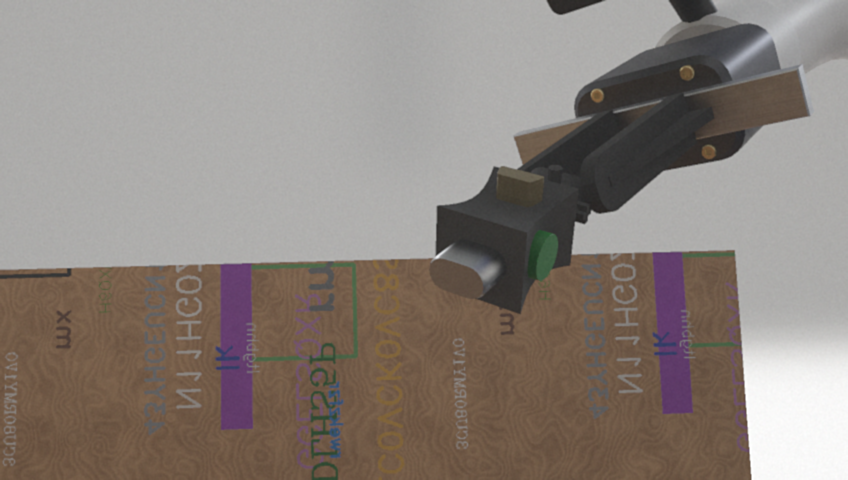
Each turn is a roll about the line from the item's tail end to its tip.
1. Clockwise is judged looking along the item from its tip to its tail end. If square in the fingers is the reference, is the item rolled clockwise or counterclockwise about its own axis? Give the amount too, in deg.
25.1° clockwise

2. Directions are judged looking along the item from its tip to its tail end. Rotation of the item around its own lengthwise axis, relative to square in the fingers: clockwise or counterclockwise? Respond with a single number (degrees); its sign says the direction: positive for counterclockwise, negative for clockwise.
-25.1
